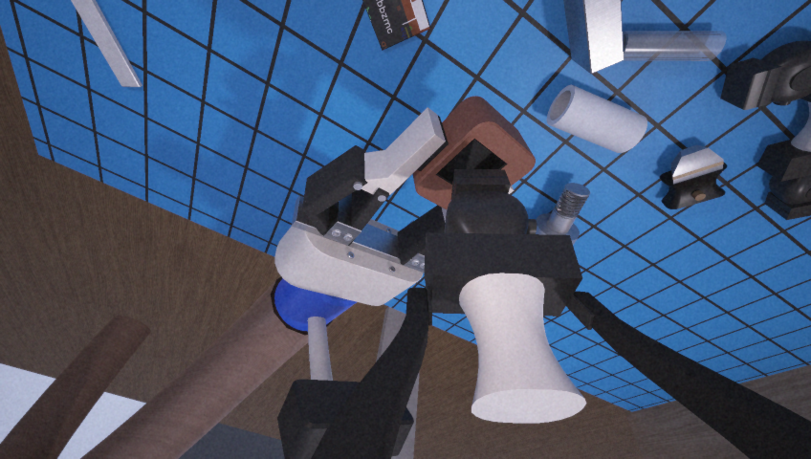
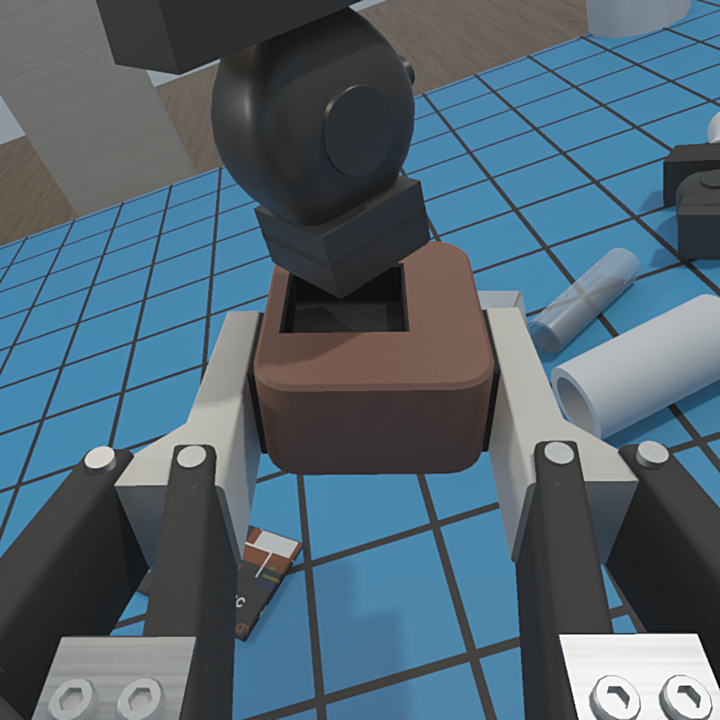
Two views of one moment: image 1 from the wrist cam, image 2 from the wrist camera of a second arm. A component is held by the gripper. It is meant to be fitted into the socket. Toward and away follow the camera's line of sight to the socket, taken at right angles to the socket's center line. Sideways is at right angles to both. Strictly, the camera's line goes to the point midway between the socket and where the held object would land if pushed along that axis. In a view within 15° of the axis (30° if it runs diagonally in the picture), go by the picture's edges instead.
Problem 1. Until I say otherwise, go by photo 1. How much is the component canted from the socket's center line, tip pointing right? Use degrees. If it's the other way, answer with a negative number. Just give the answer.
4
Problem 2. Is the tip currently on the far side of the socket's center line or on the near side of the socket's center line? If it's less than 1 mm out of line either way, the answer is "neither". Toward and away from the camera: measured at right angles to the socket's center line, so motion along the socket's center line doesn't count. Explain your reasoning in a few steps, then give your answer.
Photo 1: tip at [475, 188], socket at [471, 169]
Photo 2: tip at [350, 255], socket at [345, 295]
Let g be the gap along the axis, d the offset away from photo 1's camera, and s the offset to the right in photo 1
s ≈ -1.5 mm
In photo 1 it looks 9.3 mm out along the axis: 0.69 g + 0.73 d = 9.3
In photo 2 it looks 7.9 mm out along the axis: 0.83 g - 0.27 d + 0.49 s = 7.9
Solving: g = 11.1 mm, d = 2.2 mm
Final answer: Far side
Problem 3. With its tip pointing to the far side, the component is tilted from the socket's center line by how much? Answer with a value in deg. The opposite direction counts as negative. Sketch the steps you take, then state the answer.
If it were straight, the component would be seen about 47° from end-on
It's seen about 36° from end-on
Its rear end leans 47 - 36 = 11° to the near side, so its tip points to the far side
Final answer: 11
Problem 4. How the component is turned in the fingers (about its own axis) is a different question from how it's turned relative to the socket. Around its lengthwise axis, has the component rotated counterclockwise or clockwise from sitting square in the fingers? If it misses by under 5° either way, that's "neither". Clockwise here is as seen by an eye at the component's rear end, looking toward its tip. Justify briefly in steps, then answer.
Across its tip, its midline runs from [453, 188] to [498, 189]
Square in the fingers, that would run from [453, 188] to [498, 189]
So it's rolled about 0°
Final answer: neither
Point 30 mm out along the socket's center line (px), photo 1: [488, 213]
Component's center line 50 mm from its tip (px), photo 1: [494, 269]
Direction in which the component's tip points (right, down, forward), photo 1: [0.04, -0.68, 0.73]
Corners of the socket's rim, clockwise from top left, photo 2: [293, 265], [401, 264], [406, 329], [282, 331]
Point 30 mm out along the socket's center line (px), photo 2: [339, 157]
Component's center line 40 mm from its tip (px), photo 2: [292, 38]
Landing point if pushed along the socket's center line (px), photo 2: [352, 301]
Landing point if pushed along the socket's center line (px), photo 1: [469, 173]
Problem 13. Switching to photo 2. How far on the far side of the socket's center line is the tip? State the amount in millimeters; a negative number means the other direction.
-2.4
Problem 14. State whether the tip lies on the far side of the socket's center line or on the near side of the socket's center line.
Near side
